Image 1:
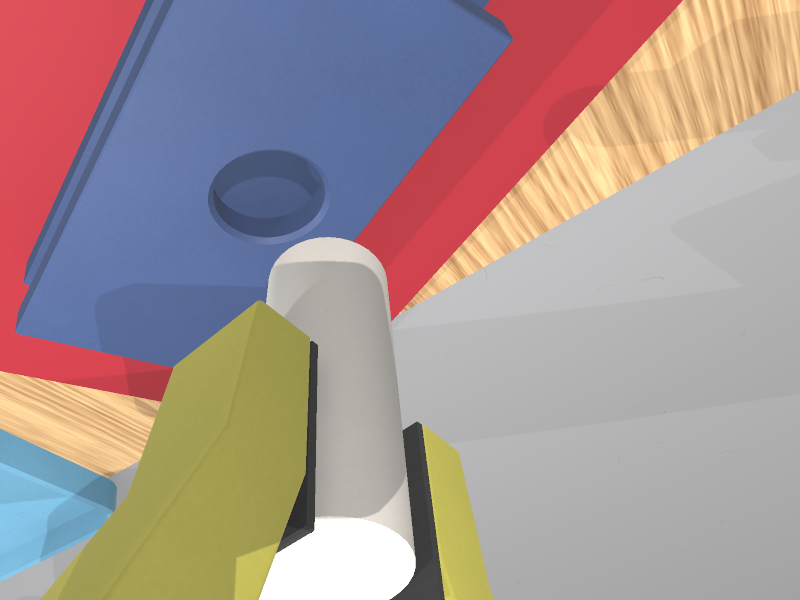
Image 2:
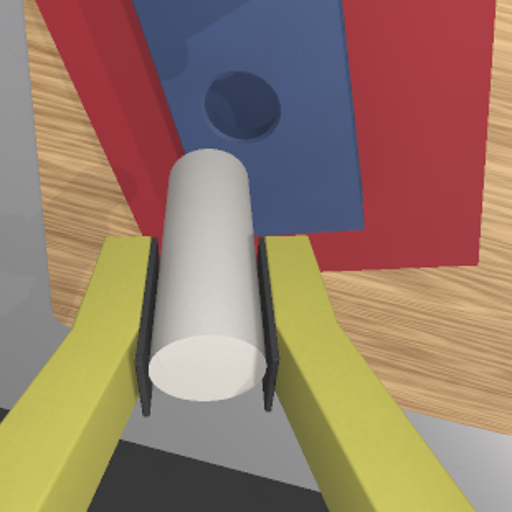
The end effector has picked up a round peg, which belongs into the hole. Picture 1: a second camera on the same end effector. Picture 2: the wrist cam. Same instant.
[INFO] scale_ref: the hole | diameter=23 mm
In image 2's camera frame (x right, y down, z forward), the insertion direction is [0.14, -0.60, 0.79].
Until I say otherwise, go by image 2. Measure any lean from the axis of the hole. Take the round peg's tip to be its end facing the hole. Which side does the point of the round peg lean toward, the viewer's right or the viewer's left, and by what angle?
The viewer's left, 12°
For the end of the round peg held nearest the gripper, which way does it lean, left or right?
right
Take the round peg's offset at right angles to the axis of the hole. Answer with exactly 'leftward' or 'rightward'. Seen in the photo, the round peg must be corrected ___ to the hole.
rightward
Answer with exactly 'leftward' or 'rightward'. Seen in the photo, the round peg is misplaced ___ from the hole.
leftward
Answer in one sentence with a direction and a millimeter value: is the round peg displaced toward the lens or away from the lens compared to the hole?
It is displaced 8 mm away from the lens.
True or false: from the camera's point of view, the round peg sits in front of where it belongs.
False
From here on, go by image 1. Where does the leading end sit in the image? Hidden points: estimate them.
(328, 286)
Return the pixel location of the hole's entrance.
(270, 199)
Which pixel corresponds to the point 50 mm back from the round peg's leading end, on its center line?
(327, 523)
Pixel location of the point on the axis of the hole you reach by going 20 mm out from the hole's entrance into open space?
(280, 267)
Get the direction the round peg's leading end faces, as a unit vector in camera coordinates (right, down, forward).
[-0.07, -0.62, 0.78]
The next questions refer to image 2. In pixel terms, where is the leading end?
(208, 181)
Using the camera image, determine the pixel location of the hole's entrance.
(240, 109)
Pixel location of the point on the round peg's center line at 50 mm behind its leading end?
(208, 339)
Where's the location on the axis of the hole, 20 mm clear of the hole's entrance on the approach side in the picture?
(228, 143)
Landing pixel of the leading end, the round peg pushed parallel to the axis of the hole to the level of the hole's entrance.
(228, 128)
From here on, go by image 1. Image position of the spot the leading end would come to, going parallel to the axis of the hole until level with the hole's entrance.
(308, 186)
